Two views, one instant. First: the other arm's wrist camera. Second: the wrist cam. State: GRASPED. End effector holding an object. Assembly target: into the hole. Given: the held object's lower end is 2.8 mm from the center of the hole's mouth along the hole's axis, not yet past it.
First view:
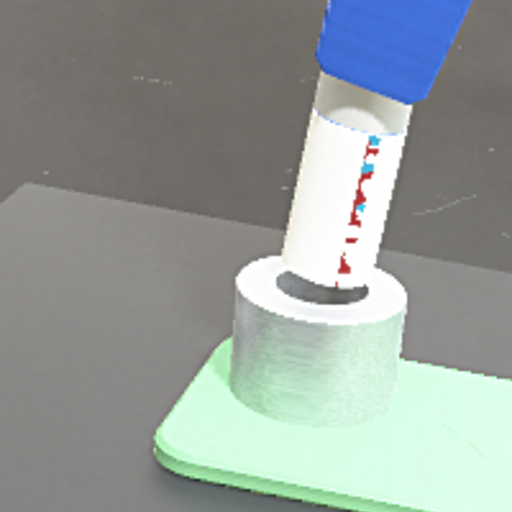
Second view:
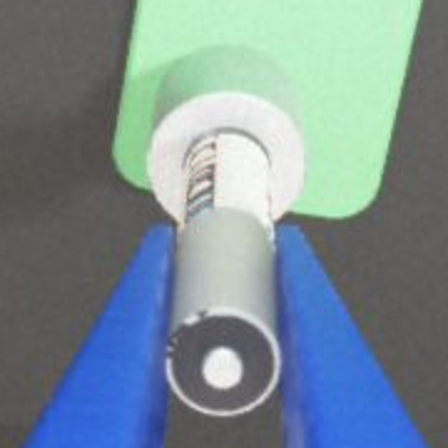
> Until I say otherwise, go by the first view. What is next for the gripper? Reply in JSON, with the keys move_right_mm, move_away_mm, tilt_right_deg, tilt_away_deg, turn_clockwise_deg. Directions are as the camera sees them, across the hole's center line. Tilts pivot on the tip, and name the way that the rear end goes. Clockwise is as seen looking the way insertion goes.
{"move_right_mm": -0.3, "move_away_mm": 0.1, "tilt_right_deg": -7, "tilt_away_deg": 0, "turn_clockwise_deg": 0}

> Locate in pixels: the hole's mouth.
(322, 286)

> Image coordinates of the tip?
(325, 269)

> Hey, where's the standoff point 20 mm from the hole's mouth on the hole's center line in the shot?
(335, 160)

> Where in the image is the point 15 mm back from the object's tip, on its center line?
(346, 177)

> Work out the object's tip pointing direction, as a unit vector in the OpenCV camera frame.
[-0.23, 0.80, 0.56]

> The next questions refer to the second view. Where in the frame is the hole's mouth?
(226, 166)

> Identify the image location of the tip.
(227, 174)

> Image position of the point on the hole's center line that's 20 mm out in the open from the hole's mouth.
(226, 241)

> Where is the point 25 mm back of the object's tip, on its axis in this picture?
(225, 255)

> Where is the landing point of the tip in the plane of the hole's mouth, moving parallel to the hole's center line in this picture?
(227, 164)

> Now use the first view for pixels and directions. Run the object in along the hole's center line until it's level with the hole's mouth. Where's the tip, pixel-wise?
(324, 286)

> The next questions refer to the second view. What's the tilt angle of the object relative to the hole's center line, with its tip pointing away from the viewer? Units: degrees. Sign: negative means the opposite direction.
7

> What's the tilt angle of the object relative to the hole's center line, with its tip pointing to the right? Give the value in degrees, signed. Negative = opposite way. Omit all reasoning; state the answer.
1

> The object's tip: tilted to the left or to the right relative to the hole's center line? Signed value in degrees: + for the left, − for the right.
-1
